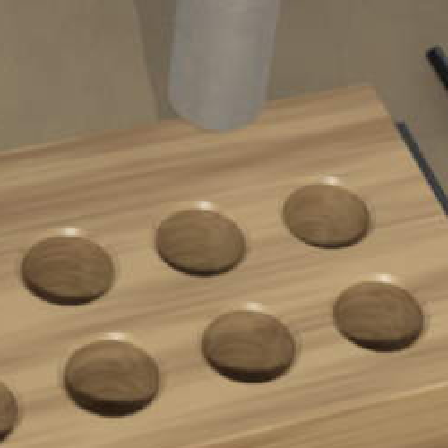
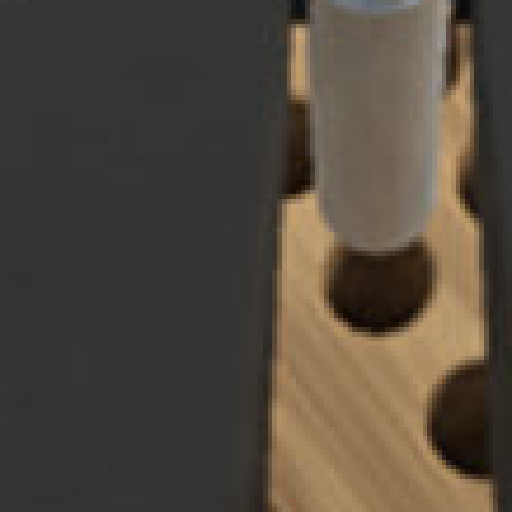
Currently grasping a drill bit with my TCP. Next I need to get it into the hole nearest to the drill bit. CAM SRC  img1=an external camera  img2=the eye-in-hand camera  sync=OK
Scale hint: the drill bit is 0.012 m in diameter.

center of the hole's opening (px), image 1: [200, 238]
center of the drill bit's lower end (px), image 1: [215, 103]
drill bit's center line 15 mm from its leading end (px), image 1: [226, 10]
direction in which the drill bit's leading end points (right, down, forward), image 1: [-0.13, 0.58, 0.80]
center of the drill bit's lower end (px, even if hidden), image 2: [376, 197]
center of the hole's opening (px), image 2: [376, 277]
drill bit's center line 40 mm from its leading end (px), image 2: [375, 30]
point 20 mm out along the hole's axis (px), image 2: [376, 213]
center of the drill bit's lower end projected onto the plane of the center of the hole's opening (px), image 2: [376, 278]
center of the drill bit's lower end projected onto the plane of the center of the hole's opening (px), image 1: [199, 238]
